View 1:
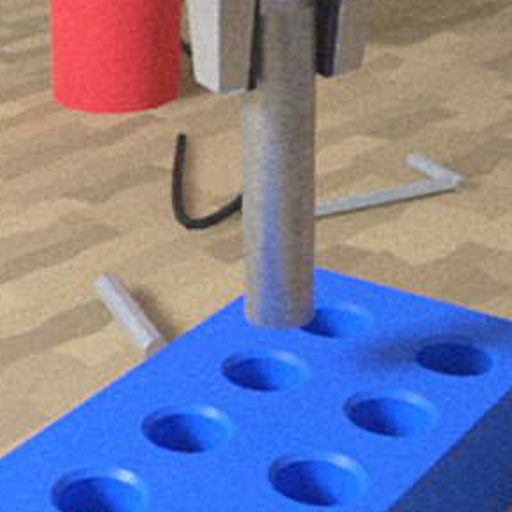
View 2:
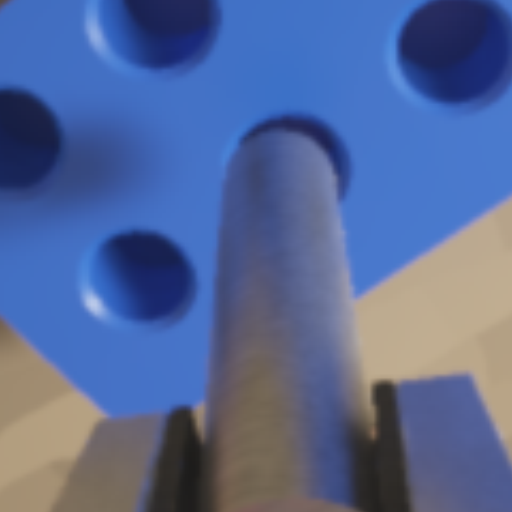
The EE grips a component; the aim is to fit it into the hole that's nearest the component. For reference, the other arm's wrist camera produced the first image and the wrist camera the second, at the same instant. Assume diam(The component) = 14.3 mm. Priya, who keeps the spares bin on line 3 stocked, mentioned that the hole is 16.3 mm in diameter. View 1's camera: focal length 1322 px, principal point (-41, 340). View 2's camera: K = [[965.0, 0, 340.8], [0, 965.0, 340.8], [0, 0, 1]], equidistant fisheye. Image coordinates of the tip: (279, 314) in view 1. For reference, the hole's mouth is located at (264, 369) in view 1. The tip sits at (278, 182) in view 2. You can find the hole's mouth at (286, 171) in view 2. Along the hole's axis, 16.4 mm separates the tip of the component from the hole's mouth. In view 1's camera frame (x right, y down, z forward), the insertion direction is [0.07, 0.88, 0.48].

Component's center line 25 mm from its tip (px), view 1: (278, 204)
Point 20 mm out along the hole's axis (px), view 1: (268, 288)
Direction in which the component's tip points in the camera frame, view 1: [0.12, 0.88, 0.46]
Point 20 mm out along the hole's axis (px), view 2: (282, 230)
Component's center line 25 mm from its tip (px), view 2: (281, 280)
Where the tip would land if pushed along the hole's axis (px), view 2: (282, 138)
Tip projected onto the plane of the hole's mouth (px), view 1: (275, 380)
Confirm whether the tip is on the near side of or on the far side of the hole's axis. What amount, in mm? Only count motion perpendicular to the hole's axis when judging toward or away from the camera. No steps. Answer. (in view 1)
Near side, 4.6 mm
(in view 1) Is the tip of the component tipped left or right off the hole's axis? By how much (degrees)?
Right, 3.0 degrees
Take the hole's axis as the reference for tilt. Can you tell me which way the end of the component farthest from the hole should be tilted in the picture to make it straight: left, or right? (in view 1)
Right
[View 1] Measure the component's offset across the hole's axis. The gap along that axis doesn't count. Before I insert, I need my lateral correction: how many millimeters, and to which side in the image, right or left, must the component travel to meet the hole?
2.5 mm, left
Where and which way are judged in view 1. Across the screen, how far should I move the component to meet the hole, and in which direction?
2.5 mm to the left
